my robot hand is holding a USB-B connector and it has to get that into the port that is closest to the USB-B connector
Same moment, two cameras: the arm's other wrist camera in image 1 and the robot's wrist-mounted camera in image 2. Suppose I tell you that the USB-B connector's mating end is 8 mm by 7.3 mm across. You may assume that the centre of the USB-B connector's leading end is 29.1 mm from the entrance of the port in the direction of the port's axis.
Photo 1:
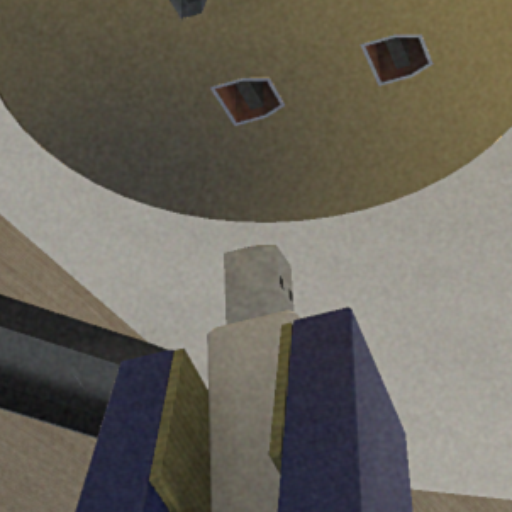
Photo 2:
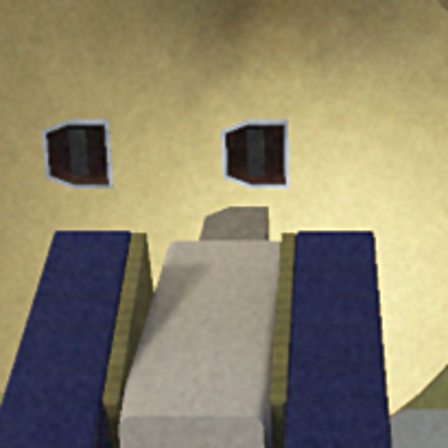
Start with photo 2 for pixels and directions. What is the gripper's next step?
It's lined up and straight, so slide it straight in.
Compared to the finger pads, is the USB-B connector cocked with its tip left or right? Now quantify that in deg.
0.2° left
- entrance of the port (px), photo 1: x=249, y=99
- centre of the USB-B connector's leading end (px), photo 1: x=259, y=260
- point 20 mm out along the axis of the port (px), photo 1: x=256, y=206
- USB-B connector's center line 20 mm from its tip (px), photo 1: x=265, y=388
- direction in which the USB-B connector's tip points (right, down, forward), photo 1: [-0.10, -0.85, 0.51]
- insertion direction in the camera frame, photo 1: [-0.10, -0.85, 0.51]
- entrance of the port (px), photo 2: x=255, y=154
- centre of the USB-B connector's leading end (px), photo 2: x=238, y=238
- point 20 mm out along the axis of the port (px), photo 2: x=244, y=210
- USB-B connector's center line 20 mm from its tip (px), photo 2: x=222, y=314
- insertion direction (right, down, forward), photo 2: [0.00, -0.36, 0.93]
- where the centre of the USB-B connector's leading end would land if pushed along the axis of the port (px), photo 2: x=255, y=153
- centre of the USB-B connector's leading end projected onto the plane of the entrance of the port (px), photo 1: x=250, y=100
